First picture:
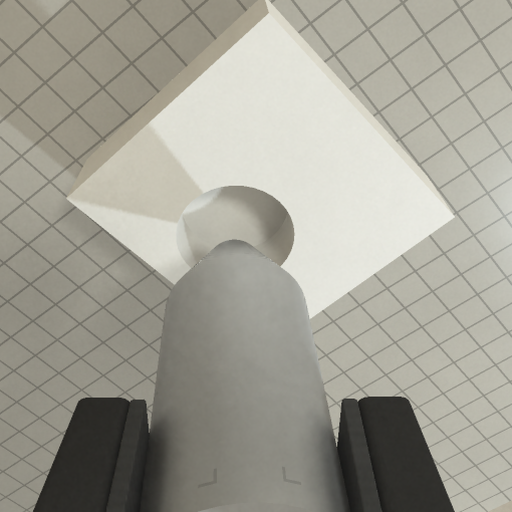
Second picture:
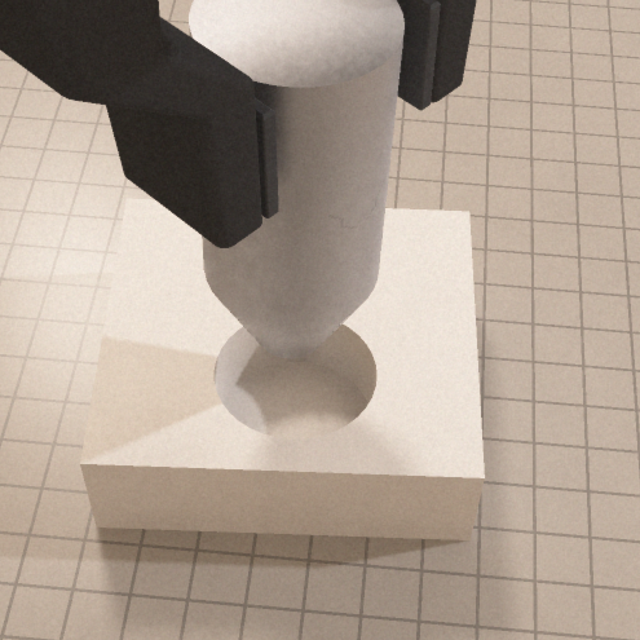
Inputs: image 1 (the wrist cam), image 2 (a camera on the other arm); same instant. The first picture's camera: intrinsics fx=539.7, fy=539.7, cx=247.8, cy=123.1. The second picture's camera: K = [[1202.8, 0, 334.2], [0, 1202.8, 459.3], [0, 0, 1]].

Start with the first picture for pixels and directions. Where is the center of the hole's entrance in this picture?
[235, 237]

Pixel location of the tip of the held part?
[233, 260]

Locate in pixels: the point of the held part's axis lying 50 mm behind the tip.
[242, 458]

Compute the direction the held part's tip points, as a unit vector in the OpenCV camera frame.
[-0.05, -0.40, 0.92]

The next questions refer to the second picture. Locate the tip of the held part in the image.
[290, 333]

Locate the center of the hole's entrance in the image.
[295, 372]

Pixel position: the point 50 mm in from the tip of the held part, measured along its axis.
[295, 112]

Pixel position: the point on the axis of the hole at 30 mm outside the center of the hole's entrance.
[295, 262]

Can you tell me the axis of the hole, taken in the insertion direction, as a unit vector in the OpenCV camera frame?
[-0.03, 0.57, 0.82]

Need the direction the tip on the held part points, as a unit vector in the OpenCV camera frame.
[-0.04, 0.58, 0.81]

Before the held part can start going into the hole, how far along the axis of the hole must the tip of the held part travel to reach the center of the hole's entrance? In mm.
11.0 mm

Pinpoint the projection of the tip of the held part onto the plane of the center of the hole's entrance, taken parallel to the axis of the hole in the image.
[290, 371]

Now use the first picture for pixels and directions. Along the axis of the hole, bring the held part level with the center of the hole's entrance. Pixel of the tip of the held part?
[233, 233]

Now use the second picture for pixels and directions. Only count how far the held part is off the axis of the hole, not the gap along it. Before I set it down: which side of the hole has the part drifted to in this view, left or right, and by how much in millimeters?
Left, 1.0 millimeters

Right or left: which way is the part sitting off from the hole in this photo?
left

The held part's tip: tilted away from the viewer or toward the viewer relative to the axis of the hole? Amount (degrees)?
Toward, 1 degree
